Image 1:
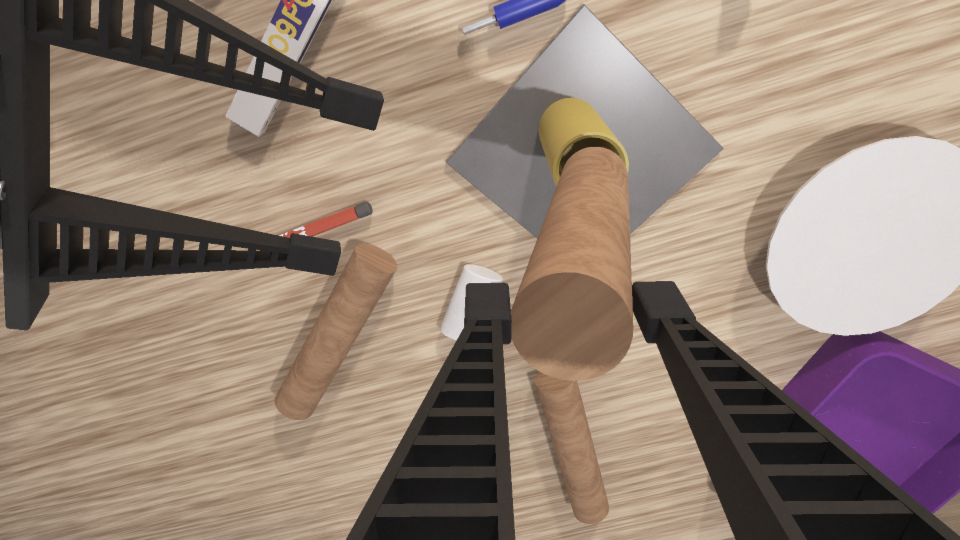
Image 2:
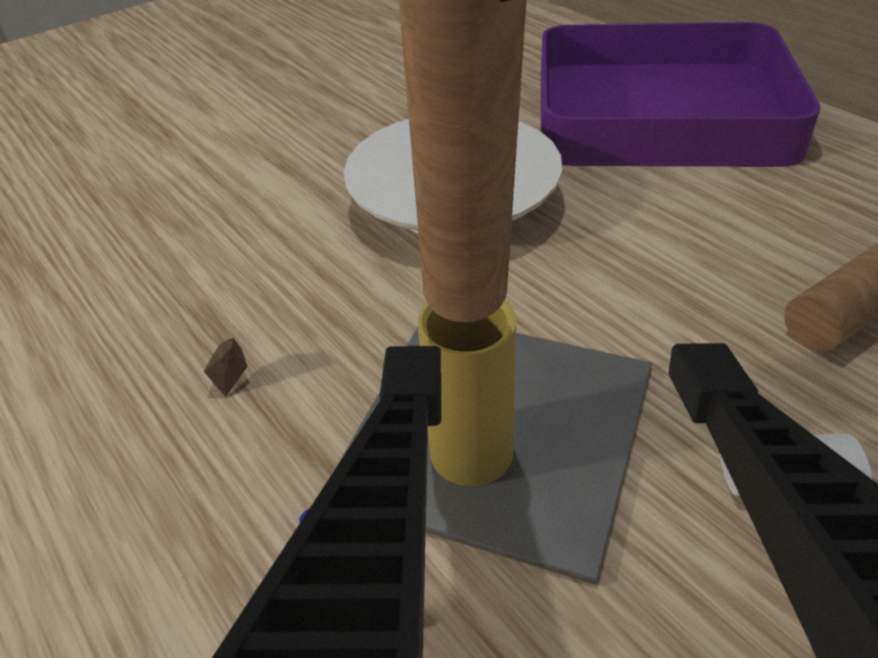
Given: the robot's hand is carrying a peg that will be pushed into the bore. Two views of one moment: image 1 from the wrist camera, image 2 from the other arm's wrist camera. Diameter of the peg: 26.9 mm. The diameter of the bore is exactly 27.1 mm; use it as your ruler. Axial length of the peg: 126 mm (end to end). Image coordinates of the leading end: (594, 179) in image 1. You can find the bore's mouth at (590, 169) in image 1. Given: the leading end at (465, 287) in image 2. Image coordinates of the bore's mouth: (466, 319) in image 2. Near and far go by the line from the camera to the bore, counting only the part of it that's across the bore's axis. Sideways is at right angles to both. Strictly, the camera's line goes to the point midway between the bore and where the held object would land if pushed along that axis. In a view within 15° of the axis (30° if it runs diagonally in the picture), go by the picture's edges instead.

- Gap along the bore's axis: 15 mm

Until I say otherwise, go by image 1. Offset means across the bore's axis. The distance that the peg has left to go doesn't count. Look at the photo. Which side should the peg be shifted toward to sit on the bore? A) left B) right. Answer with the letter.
B

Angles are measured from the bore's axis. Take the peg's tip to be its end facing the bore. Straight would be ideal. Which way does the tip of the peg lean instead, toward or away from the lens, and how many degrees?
Away from the lens, 9.4°

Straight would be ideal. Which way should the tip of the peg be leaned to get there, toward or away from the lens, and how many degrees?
Toward the lens, 9.4°
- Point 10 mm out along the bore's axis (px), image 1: (594, 176)

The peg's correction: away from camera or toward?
Away from the camera.

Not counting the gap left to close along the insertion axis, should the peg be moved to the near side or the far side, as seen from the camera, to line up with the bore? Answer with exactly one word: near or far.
far

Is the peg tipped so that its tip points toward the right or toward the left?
Its tip points toward the right.
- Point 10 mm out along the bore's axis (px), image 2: (466, 296)
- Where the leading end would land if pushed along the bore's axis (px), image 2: (466, 322)
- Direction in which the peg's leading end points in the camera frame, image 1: [0.22, -0.40, 0.89]
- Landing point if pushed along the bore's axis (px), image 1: (588, 168)
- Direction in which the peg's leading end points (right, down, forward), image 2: [0.03, 0.56, 0.83]
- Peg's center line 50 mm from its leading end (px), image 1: (587, 218)
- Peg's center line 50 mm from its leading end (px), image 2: (464, 172)

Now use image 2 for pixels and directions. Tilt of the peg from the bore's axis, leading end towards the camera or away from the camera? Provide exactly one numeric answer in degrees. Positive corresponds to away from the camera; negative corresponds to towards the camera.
12.8

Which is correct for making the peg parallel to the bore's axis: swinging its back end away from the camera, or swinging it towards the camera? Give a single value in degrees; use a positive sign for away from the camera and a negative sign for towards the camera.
12.8
